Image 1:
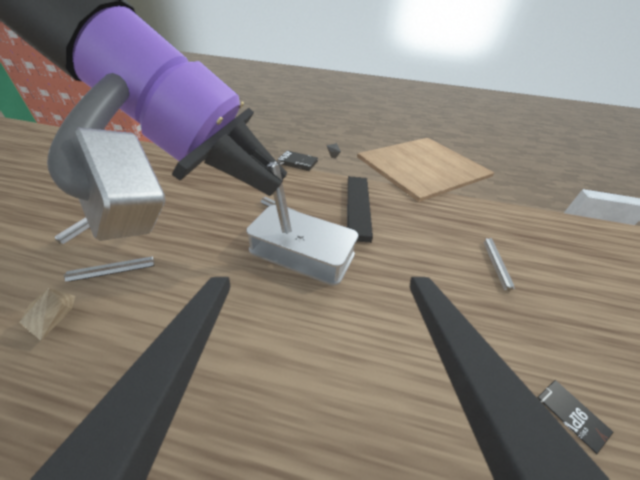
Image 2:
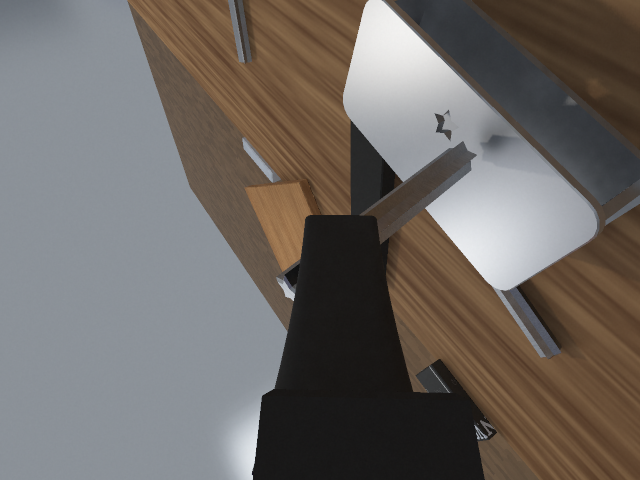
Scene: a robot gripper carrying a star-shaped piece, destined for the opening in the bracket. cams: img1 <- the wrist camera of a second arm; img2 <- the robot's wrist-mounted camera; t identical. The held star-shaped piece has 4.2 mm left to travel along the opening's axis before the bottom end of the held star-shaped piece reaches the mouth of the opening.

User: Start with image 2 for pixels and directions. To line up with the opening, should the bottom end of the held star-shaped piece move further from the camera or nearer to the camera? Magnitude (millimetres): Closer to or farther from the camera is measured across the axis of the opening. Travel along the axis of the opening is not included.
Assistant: 6.1 mm further

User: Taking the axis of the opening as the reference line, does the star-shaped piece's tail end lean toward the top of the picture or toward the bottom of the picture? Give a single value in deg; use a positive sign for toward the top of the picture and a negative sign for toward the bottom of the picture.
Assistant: -7

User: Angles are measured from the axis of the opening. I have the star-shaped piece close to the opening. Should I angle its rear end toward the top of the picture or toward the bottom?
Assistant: Top

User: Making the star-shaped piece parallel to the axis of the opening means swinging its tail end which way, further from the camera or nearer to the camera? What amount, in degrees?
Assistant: 6° further

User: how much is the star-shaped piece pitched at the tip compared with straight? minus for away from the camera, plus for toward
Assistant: -6°

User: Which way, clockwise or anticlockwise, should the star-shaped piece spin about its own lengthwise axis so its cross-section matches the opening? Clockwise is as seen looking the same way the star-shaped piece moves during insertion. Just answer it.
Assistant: clockwise

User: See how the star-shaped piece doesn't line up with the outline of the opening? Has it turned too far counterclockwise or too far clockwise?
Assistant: counterclockwise

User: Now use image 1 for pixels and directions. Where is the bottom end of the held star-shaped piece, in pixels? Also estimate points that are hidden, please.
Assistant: [287, 231]

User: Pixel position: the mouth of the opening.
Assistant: [299, 238]

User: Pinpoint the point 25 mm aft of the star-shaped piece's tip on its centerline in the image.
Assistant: [282, 208]

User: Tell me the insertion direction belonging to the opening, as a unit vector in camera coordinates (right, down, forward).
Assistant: [-0.06, 0.74, 0.67]

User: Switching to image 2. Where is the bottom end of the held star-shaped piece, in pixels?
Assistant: [464, 155]

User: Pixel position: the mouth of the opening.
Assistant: [445, 124]

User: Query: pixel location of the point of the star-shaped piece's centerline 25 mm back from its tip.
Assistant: [406, 200]

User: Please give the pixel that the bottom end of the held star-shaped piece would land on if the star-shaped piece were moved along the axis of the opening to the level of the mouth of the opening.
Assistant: [474, 149]

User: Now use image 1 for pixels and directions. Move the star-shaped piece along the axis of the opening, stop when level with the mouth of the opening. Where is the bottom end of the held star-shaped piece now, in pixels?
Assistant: [287, 235]

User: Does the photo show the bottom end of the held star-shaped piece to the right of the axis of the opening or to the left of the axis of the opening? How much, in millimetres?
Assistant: 11.0 mm left
